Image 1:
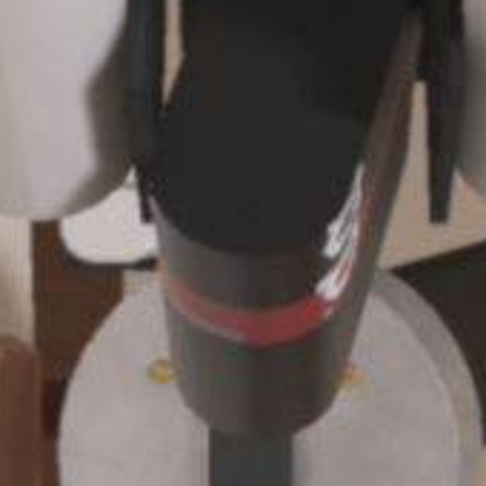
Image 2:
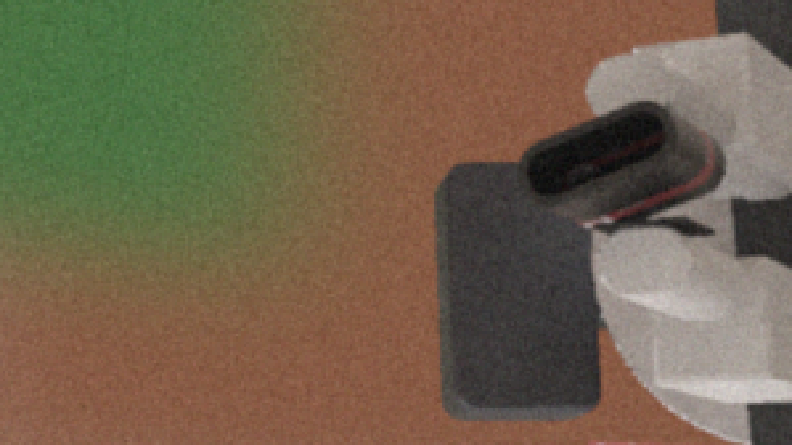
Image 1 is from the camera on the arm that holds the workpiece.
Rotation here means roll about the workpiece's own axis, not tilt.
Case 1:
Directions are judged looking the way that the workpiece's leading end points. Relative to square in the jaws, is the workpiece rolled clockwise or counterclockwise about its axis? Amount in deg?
clockwise, 16°
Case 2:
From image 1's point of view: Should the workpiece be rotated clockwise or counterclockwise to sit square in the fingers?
counterclockwise
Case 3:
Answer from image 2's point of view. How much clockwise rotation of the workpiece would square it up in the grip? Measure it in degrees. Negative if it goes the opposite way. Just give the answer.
16
